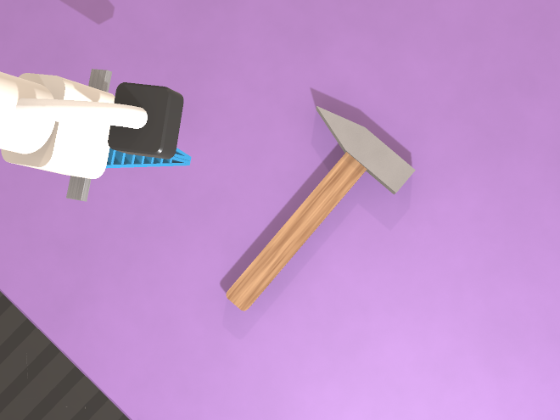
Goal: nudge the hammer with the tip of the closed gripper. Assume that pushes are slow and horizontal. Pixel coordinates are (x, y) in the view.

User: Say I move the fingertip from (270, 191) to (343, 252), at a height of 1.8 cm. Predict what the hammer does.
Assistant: It slides, and turns counterclockwise by about 35° (seen from above).
